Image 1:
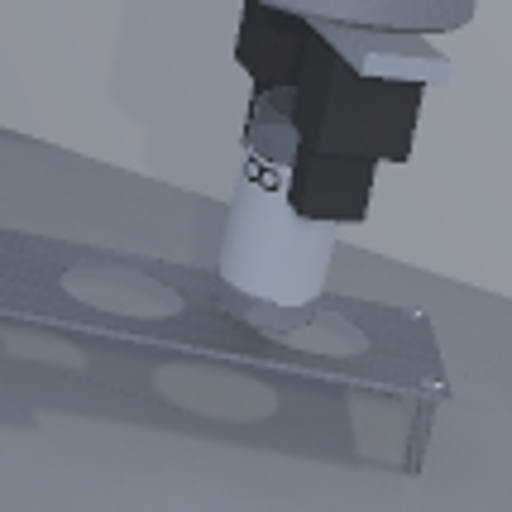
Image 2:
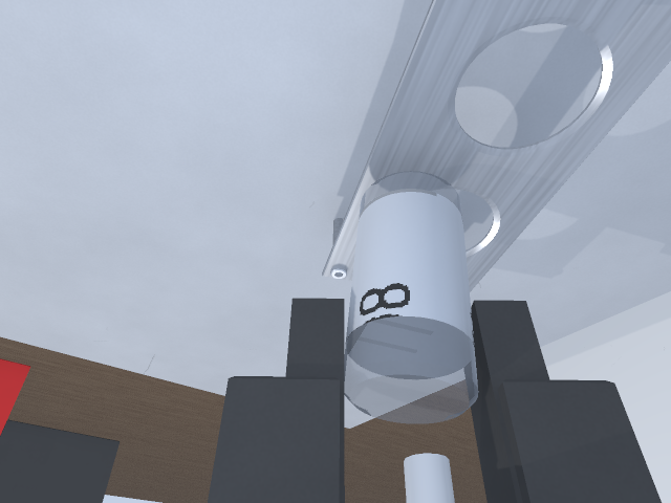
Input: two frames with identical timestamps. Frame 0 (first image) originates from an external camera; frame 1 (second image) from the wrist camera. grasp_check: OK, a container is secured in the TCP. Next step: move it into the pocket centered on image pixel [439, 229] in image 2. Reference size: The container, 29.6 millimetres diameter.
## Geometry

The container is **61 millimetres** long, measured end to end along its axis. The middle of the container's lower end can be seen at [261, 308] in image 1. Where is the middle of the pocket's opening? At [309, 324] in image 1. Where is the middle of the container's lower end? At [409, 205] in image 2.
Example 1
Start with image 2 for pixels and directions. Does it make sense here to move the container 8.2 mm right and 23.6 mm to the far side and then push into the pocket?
No. Tilt the container's tail end 5° right and 3° to the far side, pivoting on its leading end. Then make that move, and guide it straight in.
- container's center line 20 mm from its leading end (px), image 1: [277, 243]
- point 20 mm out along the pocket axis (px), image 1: [325, 259]
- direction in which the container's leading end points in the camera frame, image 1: [-0.21, 0.94, 0.28]
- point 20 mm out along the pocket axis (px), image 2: [447, 275]
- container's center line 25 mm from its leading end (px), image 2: [409, 270]
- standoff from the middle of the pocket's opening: 9.1 mm
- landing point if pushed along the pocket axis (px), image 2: [407, 184]
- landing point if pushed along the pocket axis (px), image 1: [254, 338]
